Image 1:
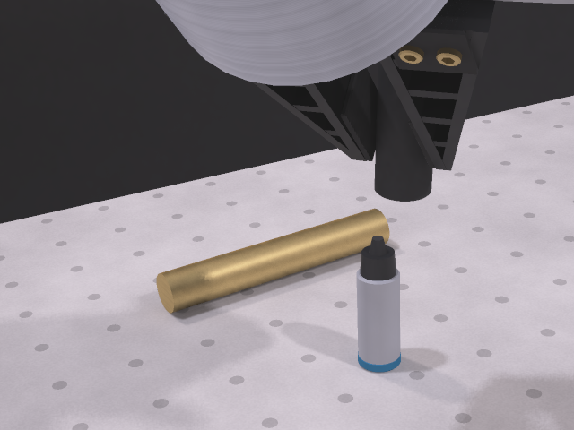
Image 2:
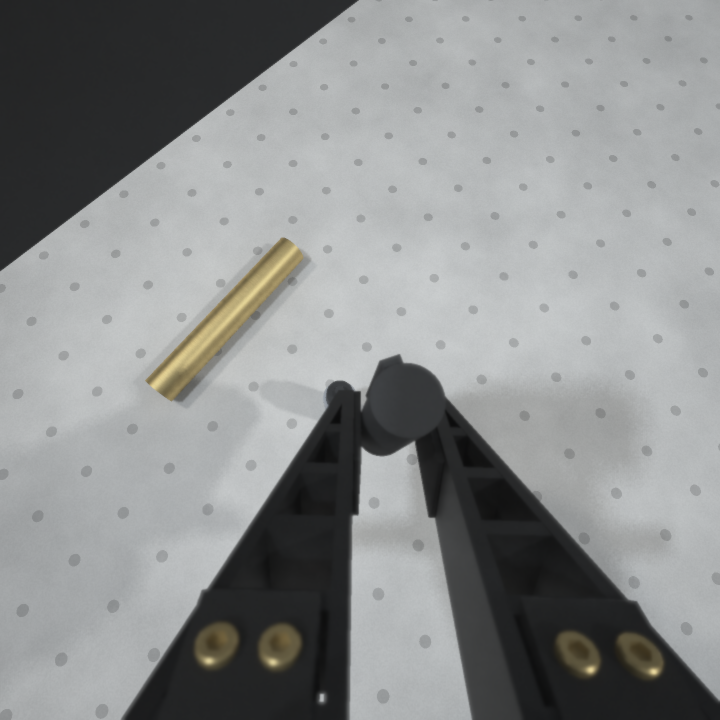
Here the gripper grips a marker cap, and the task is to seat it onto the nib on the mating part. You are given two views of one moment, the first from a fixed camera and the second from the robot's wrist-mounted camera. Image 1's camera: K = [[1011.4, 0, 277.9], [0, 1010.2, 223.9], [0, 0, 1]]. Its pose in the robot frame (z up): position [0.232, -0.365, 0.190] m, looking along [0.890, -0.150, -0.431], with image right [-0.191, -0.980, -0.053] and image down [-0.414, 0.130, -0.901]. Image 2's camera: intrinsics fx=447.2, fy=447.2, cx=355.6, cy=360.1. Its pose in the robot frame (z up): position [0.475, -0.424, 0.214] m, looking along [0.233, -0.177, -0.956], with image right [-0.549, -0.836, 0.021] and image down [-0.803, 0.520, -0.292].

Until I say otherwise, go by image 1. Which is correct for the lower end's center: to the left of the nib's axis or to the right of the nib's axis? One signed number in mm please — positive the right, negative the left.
7.6
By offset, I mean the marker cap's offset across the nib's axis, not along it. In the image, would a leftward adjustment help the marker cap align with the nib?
Yes
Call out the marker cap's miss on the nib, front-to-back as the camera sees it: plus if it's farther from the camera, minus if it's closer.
-22.1 mm
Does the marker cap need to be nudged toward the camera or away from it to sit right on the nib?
Away from it
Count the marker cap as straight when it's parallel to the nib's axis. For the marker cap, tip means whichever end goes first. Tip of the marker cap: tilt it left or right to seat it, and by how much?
Right by 2°
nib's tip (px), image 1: (377, 238)
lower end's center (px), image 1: (402, 189)
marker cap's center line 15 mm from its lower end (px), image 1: (405, 140)
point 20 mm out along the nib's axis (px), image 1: (377, 180)
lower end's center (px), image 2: (381, 430)
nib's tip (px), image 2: (339, 390)
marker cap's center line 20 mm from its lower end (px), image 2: (389, 420)
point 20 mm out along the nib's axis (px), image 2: (338, 377)
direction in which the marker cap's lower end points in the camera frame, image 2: [-0.06, 0.28, 0.96]
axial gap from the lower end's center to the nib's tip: 26.4 mm
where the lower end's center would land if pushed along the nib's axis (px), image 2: (375, 440)
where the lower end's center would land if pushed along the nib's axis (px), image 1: (402, 271)
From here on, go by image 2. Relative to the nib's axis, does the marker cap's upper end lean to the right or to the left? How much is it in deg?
3° right
